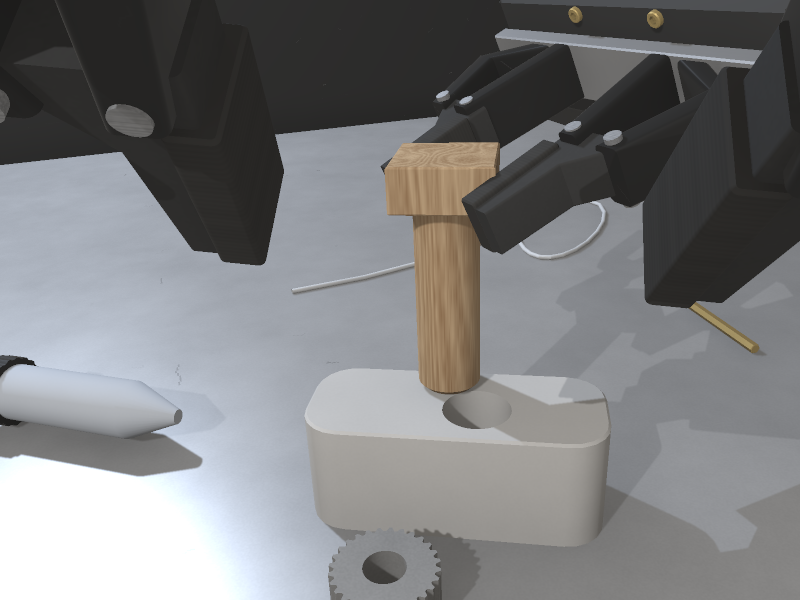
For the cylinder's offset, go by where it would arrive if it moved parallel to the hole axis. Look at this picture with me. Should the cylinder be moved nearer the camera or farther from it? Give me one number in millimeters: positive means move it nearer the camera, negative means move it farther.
+16.2 mm
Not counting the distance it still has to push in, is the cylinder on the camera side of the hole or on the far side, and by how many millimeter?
On the far side, 16.2 mm.
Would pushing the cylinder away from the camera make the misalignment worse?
Yes
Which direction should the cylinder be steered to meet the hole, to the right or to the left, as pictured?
It should be steered to the right.
